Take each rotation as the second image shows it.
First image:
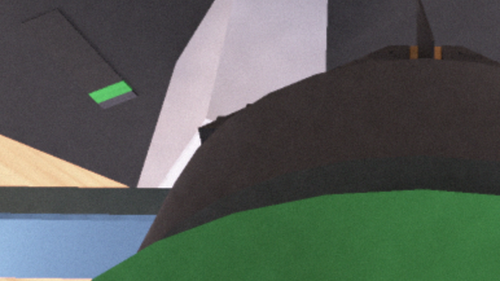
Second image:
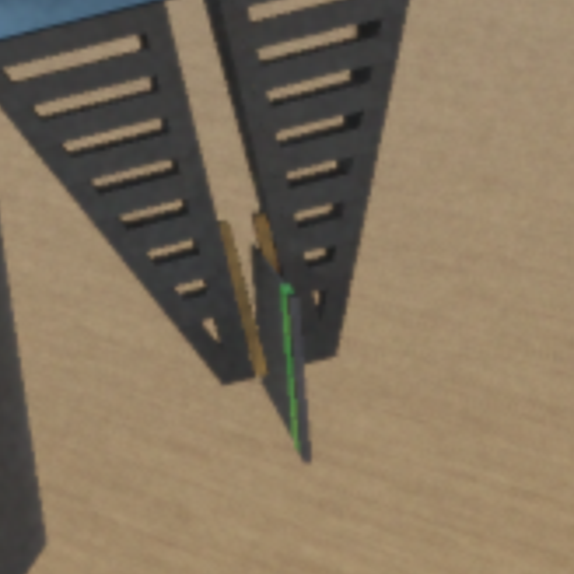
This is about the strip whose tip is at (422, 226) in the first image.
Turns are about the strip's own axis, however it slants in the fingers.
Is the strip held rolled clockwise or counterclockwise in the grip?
Clockwise
